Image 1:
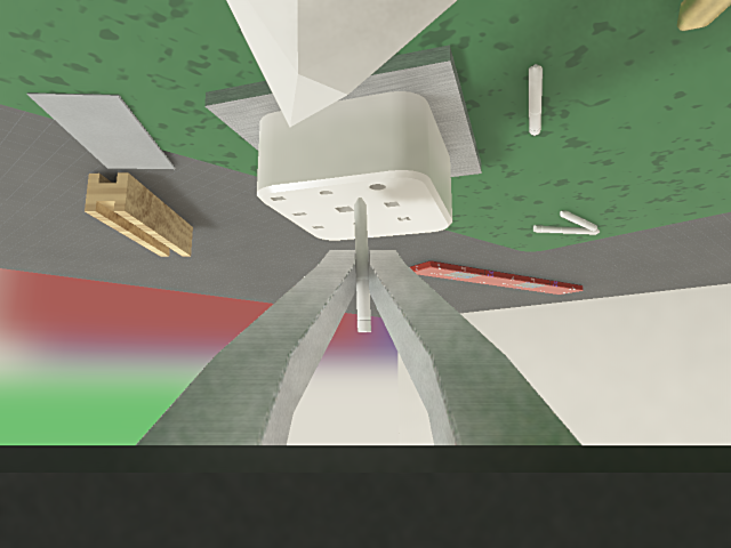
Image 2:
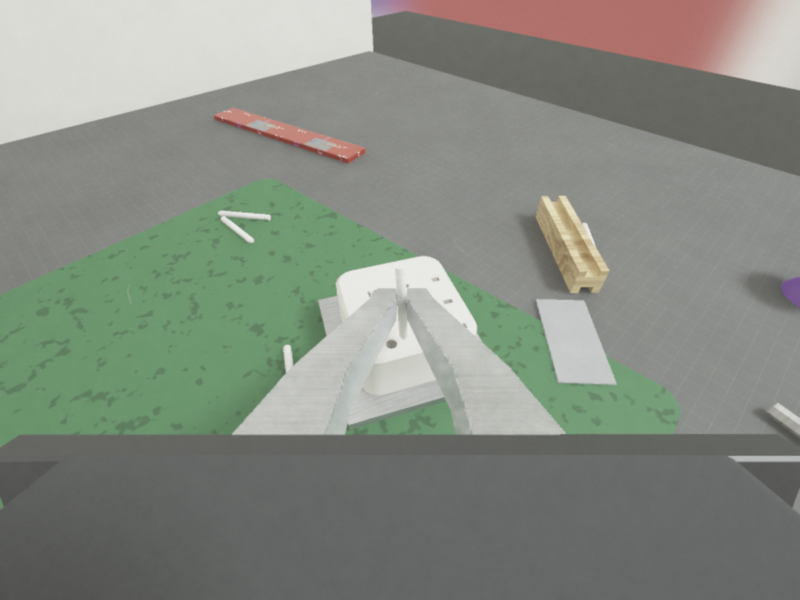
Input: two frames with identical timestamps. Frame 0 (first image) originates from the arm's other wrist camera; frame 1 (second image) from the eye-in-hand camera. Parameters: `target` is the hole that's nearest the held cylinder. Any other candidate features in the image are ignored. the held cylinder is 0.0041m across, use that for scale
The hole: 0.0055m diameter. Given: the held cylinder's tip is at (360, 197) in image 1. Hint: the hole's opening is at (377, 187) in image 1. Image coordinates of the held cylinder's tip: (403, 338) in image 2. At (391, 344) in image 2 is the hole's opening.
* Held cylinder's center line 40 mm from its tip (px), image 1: (364, 321)
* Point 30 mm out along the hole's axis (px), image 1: (378, 277)
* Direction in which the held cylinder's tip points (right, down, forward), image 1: [-0.03, -0.98, 0.18]
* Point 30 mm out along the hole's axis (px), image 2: (389, 299)
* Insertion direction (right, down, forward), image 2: [0.00, 0.70, 0.72]
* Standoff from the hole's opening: 3.6 mm
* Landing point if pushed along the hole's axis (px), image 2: (403, 343)
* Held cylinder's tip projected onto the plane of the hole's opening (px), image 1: (360, 187)
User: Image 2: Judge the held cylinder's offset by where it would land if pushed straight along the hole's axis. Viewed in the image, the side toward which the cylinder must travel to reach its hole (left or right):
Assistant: Left
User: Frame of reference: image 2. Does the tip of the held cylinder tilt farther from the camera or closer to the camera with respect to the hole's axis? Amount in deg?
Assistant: Closer, 2°
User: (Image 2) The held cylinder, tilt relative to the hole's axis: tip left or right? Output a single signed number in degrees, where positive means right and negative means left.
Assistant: 2
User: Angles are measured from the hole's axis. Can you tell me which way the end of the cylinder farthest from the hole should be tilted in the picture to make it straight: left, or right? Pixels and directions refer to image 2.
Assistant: Right
